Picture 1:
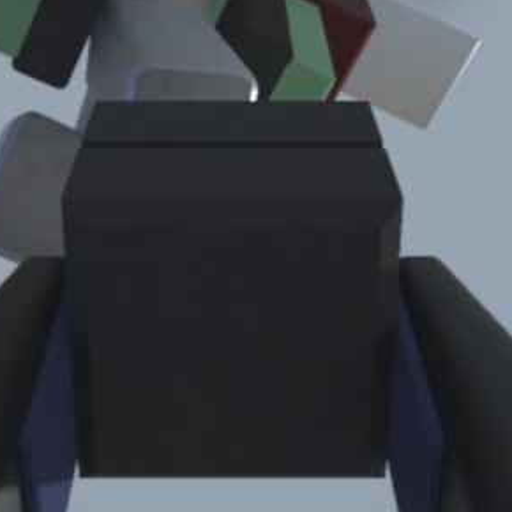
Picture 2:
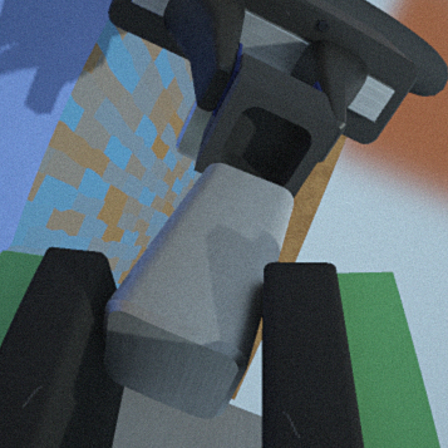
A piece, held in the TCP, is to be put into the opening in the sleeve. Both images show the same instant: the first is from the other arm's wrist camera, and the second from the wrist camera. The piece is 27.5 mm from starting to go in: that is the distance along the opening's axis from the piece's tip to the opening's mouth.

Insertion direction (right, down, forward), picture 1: [0.00, 0.38, -0.93]
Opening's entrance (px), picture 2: (265, 150)
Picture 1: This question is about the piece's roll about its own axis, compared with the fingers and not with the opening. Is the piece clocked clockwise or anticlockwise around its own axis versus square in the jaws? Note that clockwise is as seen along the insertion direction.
Clockwise
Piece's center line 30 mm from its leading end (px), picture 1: (148, 57)
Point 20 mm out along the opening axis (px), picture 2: (266, 199)
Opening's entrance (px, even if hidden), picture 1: (232, 223)
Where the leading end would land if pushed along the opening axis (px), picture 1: (177, 225)
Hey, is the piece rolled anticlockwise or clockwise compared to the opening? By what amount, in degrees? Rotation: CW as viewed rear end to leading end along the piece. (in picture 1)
Anticlockwise, 9°
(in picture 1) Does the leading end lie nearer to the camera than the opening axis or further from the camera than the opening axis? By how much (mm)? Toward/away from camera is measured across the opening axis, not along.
Further, 1 mm
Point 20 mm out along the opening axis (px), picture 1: (232, 149)
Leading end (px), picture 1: (188, 128)
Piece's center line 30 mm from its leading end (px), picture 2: (181, 334)
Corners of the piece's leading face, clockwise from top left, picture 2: (213, 161), (293, 193), (266, 256), (194, 226)
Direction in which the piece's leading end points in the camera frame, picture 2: [0.14, -0.37, 0.92]
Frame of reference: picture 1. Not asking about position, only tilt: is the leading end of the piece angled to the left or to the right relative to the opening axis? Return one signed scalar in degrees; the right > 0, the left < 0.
13
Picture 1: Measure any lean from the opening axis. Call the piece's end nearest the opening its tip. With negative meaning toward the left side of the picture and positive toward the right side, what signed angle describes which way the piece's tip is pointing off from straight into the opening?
+13°
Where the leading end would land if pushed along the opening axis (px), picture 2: (244, 140)
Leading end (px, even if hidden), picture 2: (240, 211)
